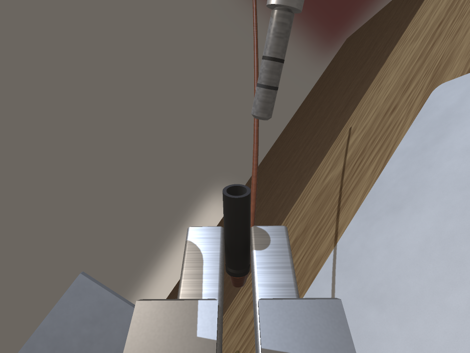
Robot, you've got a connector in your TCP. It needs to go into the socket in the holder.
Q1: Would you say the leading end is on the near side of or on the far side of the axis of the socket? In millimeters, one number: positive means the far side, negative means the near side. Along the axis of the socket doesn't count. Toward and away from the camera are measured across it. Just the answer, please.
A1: 1.7
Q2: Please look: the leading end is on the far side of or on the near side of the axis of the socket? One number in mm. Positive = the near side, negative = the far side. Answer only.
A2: -1.7
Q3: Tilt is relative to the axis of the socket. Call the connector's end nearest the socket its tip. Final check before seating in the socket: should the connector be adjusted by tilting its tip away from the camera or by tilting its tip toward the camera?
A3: It should be adjusted by tilting its tip 7° away from the camera.
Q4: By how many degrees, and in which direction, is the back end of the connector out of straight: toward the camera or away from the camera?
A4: 7°, away from the camera
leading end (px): (260, 118)
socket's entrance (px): (236, 190)
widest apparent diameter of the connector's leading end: 15 px
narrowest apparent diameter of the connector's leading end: 2 px
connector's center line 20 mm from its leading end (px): (275, 48)
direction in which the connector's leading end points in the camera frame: [-0.18, 0.92, 0.34]
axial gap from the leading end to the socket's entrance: 24.3 mm
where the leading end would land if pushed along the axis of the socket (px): (259, 188)
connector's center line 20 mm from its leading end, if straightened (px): (262, 47)
